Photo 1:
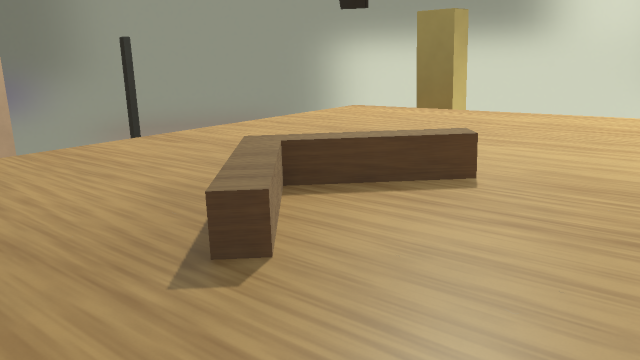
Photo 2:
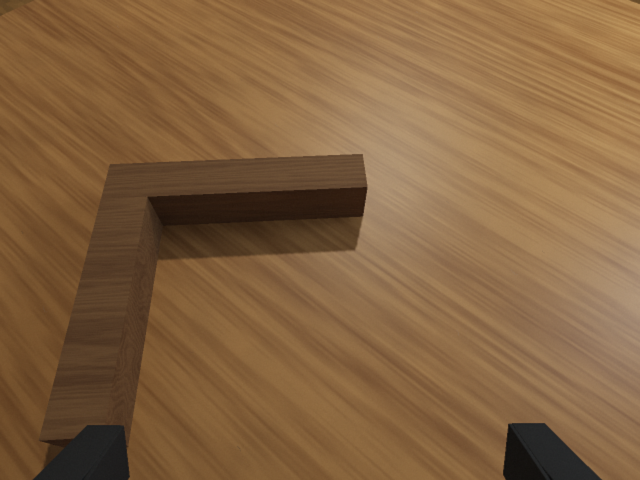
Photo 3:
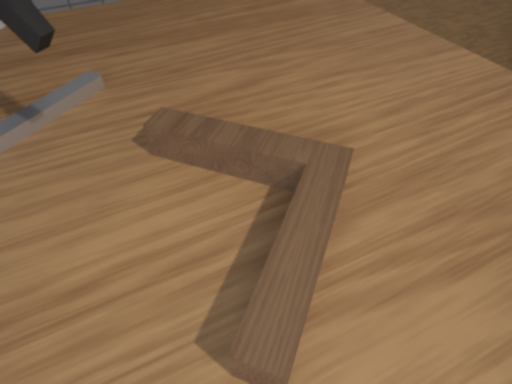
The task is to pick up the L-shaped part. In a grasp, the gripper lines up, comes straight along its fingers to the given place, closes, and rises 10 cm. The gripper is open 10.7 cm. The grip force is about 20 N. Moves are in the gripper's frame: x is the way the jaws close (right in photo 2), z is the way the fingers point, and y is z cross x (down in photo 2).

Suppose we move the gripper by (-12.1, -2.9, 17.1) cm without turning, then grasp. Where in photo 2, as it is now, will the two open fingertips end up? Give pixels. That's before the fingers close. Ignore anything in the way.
(45, 229) and (211, 229)

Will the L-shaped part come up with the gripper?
Yes

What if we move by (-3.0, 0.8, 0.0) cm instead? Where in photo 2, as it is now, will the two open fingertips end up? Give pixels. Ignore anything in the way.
(24, 475) and (398, 472)
